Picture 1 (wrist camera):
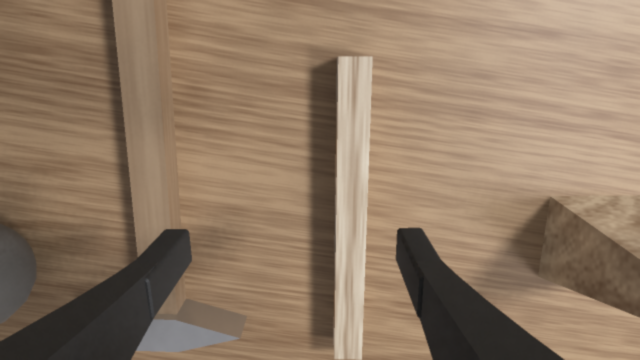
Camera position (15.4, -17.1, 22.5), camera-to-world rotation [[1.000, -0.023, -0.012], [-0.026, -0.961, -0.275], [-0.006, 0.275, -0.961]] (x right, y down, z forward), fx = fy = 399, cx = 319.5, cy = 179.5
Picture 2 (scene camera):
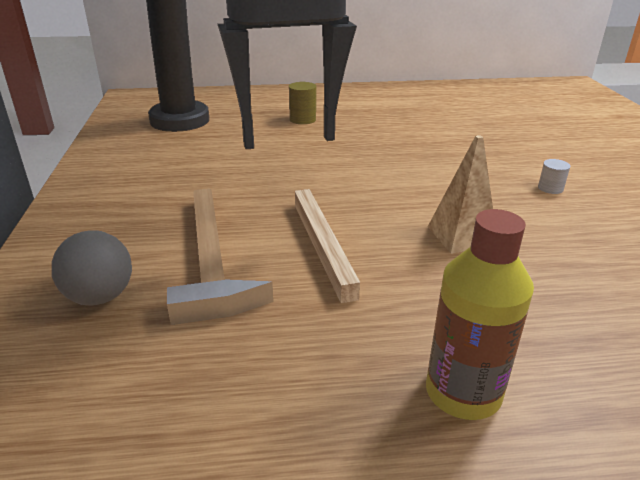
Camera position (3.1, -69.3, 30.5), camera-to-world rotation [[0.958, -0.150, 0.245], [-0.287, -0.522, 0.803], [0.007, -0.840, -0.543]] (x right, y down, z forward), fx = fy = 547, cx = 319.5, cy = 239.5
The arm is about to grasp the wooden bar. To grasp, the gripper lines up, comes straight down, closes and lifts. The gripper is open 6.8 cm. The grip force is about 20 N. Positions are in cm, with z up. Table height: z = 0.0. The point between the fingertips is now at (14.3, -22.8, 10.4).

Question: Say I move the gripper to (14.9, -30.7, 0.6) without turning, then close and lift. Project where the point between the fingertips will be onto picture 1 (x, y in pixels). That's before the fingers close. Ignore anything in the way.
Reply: (319, 294)

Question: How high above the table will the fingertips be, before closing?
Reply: 0.6 cm

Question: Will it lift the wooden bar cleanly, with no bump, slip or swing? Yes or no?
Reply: Yes

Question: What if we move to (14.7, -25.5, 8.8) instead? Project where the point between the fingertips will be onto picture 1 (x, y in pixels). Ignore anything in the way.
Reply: (309, 289)

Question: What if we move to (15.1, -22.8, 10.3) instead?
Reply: (316, 244)
